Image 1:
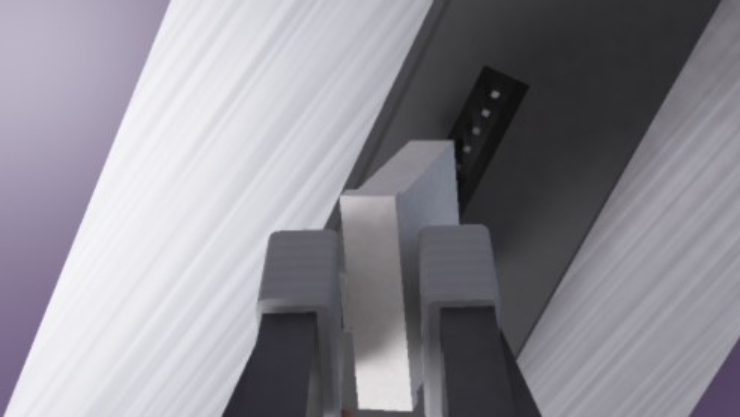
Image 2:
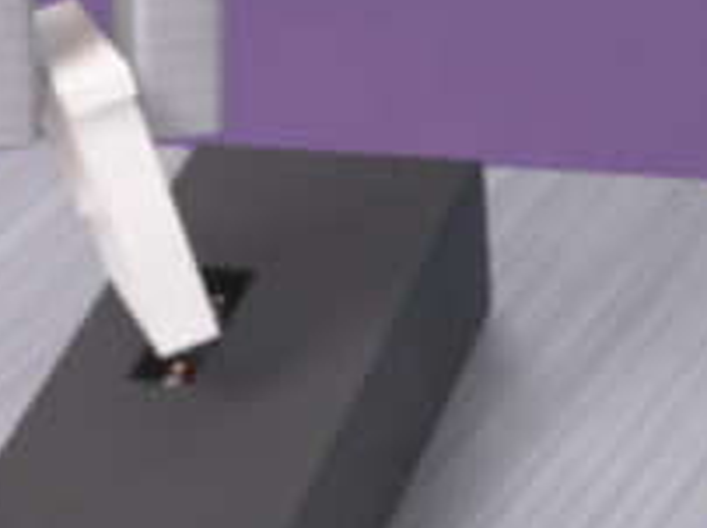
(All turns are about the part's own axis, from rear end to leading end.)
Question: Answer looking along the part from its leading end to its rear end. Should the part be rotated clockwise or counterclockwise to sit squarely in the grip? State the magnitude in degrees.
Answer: 2.7° counterclockwise
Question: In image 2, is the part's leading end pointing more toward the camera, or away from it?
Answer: Away
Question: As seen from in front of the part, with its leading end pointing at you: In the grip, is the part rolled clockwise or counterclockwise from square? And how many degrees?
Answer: 2.7° clockwise
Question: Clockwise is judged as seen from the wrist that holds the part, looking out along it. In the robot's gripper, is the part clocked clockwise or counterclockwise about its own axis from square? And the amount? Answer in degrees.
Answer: 2.7° counterclockwise
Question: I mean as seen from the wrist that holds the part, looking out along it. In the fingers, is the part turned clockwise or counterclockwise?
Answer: Counterclockwise
